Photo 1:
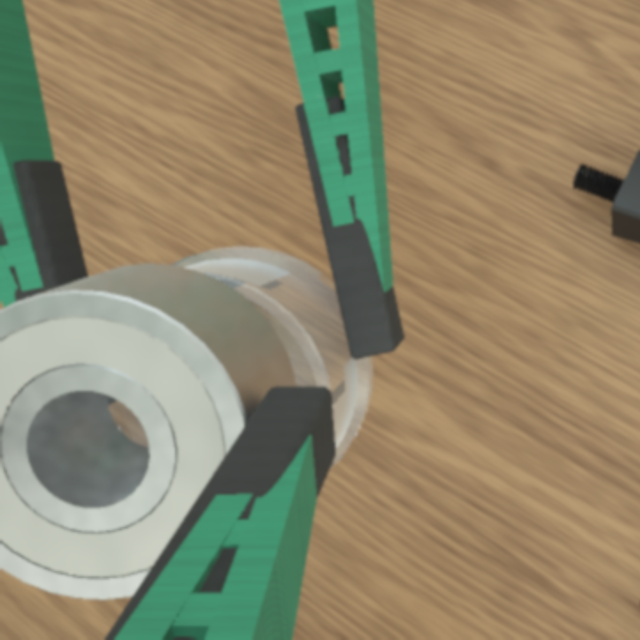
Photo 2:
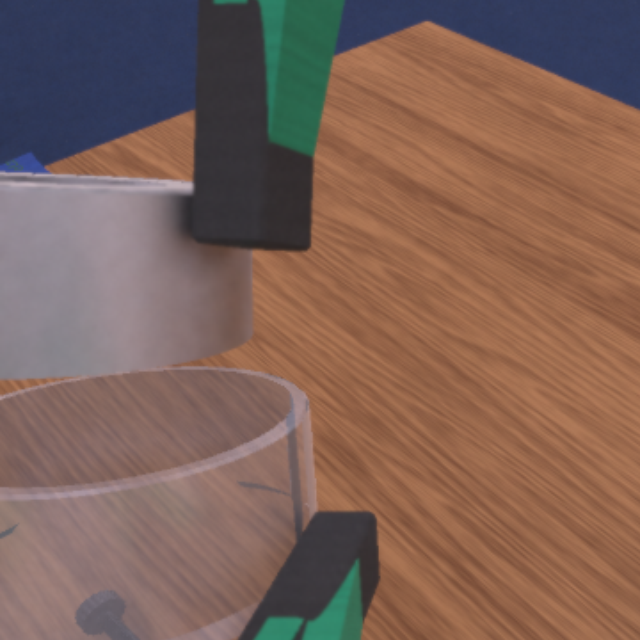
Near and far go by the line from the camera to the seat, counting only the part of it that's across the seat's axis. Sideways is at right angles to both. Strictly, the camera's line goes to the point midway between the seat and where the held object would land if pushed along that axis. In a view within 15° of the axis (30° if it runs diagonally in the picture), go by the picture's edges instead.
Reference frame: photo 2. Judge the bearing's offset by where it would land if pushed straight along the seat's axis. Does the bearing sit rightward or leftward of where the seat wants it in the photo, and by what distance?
Leftward, 3.9 mm
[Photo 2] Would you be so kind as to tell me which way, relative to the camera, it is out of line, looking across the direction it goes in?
Toward the camera
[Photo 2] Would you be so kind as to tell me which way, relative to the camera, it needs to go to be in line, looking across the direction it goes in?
Away from the camera
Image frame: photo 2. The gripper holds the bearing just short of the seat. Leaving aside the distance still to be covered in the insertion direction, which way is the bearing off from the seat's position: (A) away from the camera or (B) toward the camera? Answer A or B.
B
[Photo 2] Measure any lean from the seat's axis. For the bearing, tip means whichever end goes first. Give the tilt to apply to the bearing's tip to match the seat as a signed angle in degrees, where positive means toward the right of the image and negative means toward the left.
+4°
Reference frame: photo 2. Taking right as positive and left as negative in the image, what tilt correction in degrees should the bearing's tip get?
4°
